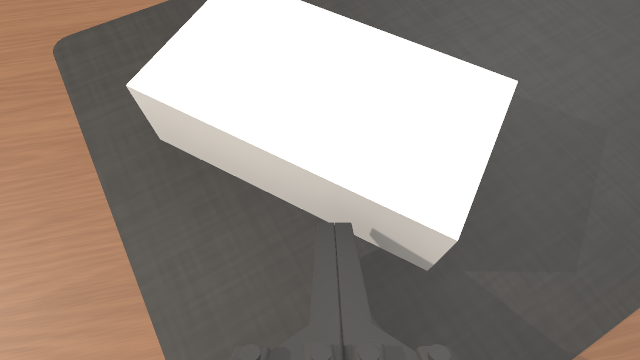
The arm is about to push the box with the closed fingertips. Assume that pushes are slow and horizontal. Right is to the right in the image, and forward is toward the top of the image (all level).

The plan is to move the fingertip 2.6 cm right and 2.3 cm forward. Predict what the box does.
It slides, and turns counterclockwise by about 20° (seen from above).

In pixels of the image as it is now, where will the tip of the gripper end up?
(400, 189)

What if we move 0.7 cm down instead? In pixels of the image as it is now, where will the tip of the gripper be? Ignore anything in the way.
(332, 253)
